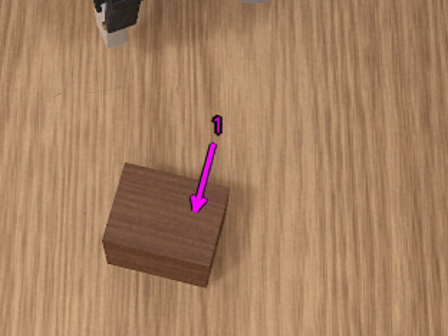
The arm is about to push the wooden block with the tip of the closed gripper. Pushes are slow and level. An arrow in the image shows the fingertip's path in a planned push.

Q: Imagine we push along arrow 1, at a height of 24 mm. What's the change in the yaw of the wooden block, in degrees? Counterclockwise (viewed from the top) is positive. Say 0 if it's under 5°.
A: -23

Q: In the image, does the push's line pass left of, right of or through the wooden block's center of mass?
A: Right of it

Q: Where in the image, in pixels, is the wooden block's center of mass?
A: (166, 226)

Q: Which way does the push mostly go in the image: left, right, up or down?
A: down
